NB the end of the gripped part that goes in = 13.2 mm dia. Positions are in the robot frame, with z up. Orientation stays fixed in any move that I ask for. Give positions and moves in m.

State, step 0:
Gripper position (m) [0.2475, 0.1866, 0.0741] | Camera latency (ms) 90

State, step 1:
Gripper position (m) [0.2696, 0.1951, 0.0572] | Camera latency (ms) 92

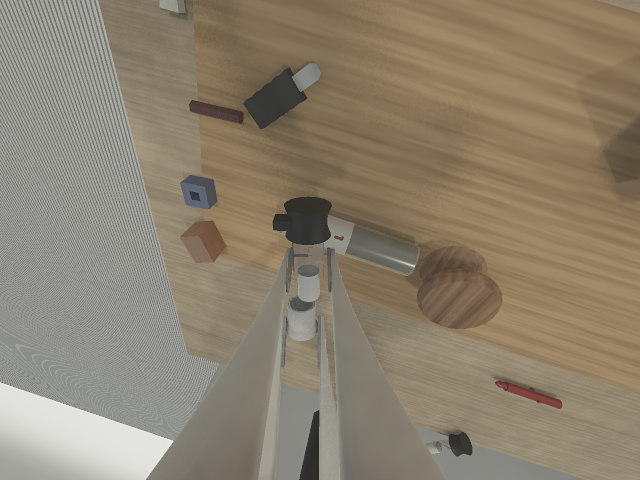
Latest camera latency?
92 ms
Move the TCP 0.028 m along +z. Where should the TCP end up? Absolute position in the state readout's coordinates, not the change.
[0.2696, 0.1951, 0.0852]
